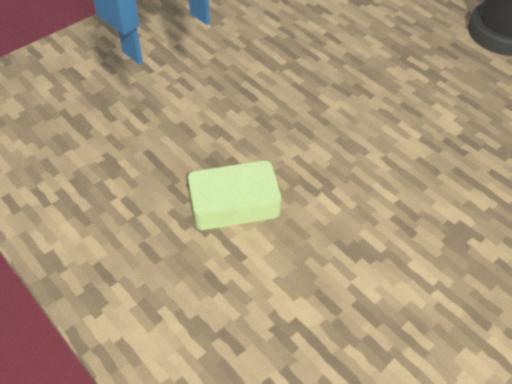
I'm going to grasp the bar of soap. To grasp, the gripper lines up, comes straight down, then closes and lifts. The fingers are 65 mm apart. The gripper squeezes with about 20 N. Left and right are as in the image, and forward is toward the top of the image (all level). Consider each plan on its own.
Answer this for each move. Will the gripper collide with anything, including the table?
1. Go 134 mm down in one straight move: No
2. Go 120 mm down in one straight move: No
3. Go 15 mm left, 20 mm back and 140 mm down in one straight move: No
